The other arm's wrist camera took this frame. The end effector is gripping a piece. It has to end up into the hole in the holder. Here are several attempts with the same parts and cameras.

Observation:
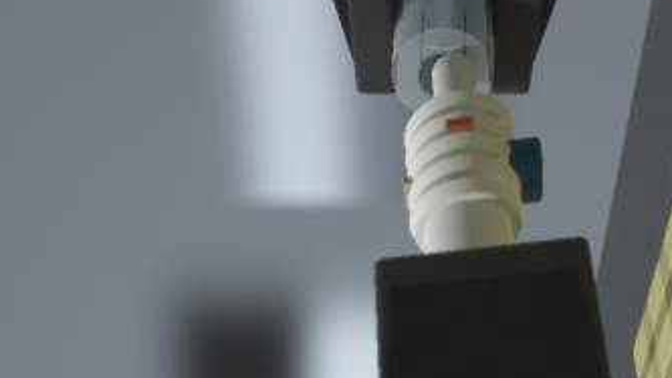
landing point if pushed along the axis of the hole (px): (452, 65)

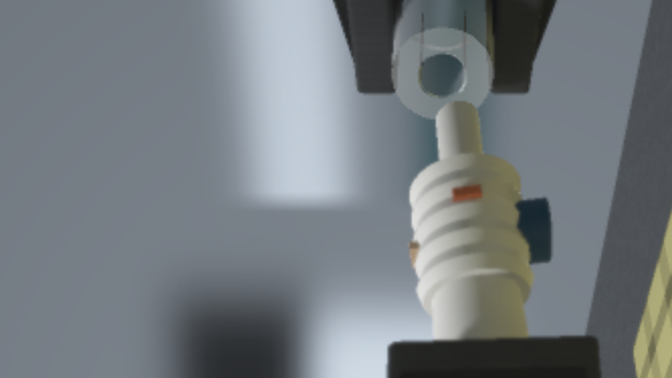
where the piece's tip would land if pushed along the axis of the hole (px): (457, 66)

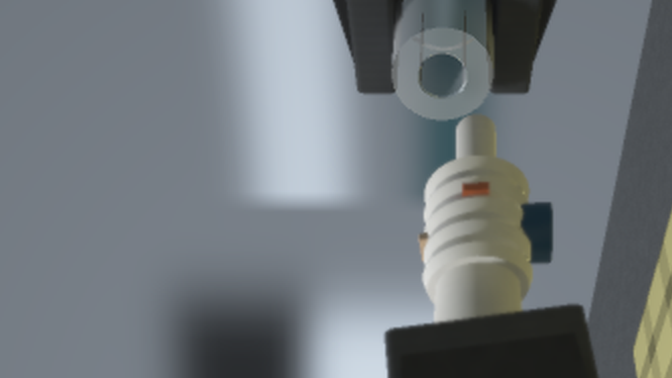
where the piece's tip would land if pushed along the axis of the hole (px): (475, 105)

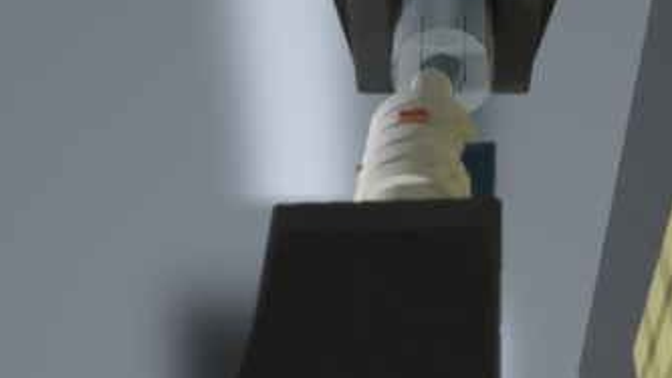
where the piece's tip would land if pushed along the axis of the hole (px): (432, 77)

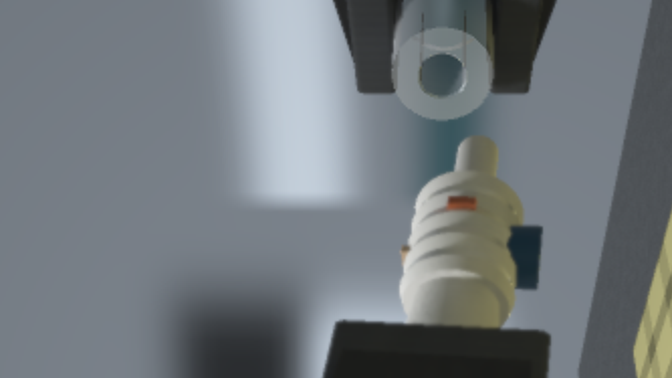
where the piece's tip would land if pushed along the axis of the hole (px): (478, 98)

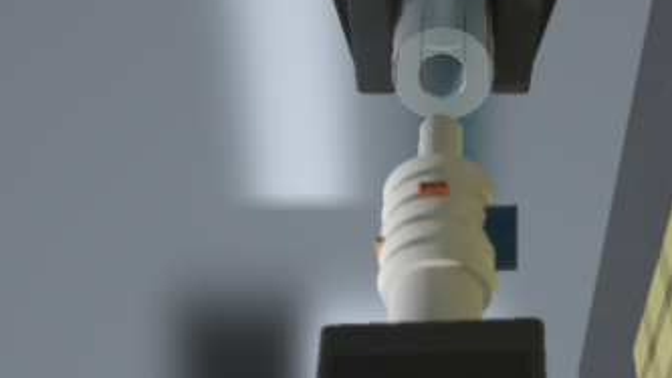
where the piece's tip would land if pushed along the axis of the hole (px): (442, 76)

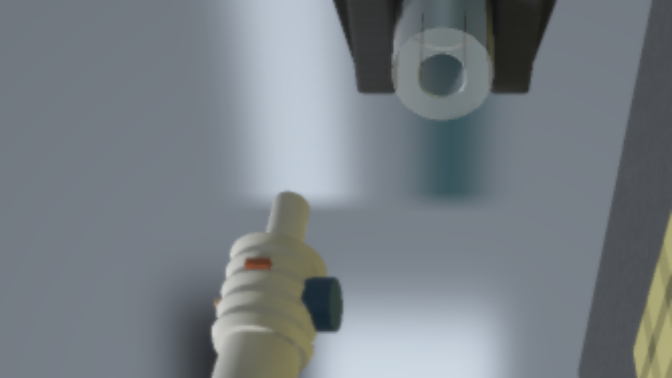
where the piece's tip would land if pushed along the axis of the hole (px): (297, 160)

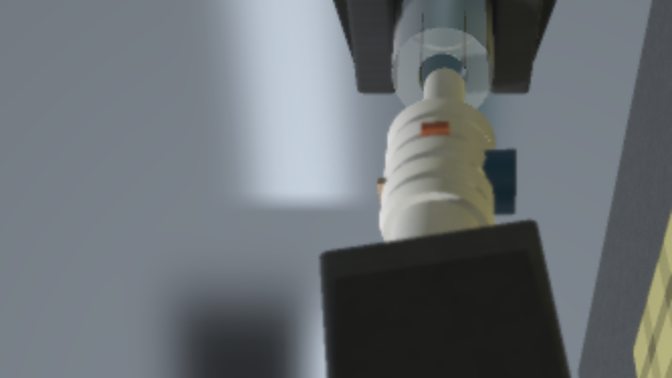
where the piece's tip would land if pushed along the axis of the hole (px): (444, 76)
